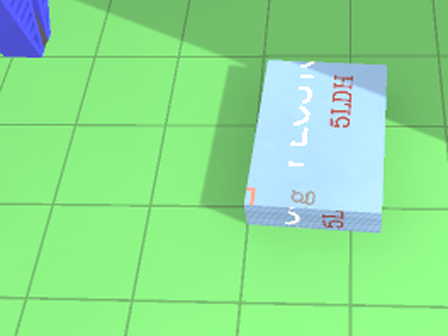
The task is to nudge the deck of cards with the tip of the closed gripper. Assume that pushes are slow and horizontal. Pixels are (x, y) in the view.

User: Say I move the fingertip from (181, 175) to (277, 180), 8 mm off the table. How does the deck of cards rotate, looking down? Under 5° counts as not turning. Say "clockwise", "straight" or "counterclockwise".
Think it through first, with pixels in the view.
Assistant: In the view, it goes mostly right.
The center of mass is at (320, 140).
The push's line passes below the center of mass.
Pushing right, below the center of mass, turns it counterclockwise.
Answer: counterclockwise
